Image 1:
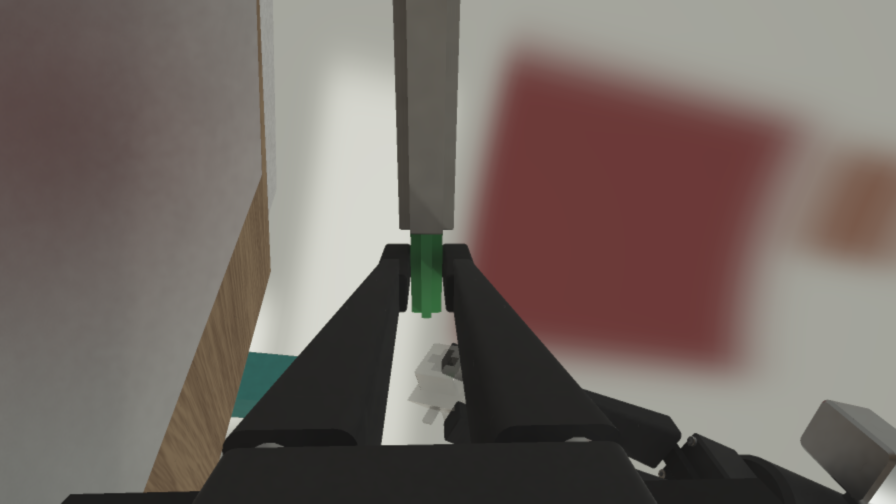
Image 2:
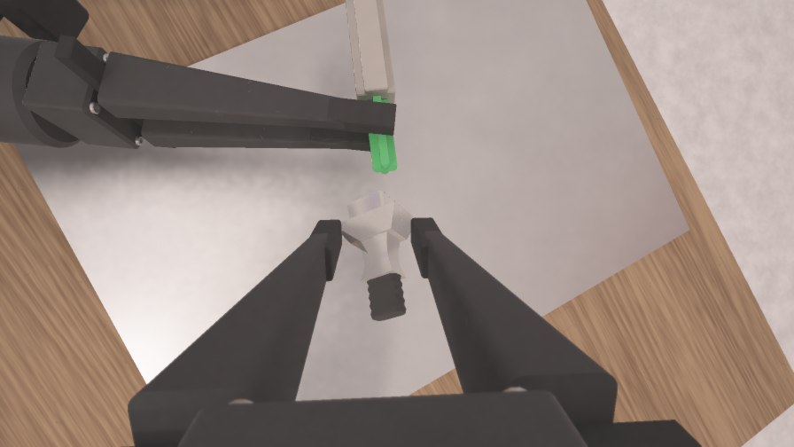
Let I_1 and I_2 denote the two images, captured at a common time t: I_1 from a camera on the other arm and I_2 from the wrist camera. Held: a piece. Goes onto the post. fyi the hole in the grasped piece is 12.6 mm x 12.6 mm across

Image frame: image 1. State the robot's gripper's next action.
Swing the piece's tail end 15° to the left, pivoting on its leading end. Roll it 29° clockwise, as seen from its tail end. Move the piece 6.7 mm to the left and 7.5 mm away from the viewer. Then guide it straight on.

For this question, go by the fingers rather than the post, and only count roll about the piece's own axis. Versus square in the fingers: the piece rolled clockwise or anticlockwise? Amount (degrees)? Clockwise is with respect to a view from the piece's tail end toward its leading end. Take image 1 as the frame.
30° anticlockwise
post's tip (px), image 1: (426, 312)
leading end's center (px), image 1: (442, 359)
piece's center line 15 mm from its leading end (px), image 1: (451, 387)
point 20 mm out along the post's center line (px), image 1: (426, 352)
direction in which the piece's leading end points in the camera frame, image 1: [-0.24, -0.86, -0.45]
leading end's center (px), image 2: (374, 204)
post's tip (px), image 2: (385, 171)
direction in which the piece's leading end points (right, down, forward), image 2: [-0.14, -0.88, 0.46]
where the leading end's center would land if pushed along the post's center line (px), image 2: (369, 168)
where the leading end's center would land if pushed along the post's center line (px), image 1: (443, 323)

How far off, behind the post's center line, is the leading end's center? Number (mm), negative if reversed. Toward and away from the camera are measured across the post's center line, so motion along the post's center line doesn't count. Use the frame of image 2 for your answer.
-6.9

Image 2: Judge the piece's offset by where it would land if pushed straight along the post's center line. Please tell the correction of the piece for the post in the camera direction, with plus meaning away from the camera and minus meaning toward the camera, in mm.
+6.9 mm
